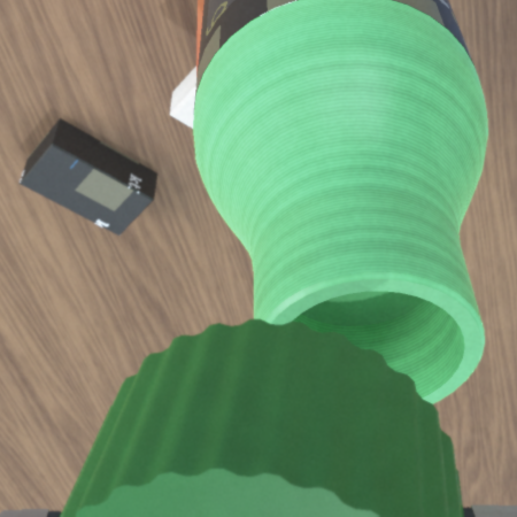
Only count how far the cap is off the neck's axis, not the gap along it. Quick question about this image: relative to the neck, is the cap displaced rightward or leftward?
It's displaced leftward.
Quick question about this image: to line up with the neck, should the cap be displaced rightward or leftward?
It should be displaced rightward.
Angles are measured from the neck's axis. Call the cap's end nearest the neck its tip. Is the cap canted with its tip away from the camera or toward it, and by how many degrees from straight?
Tip away from the camera, 17.8°
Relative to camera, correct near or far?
Far
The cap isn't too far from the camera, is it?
No, it isn't.
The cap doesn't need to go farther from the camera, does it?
Yes, it does.
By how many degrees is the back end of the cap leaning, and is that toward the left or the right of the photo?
6.6°, toward the left.
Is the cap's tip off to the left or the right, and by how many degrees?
The right, 6.6°
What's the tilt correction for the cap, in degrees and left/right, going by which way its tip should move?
6.6° left
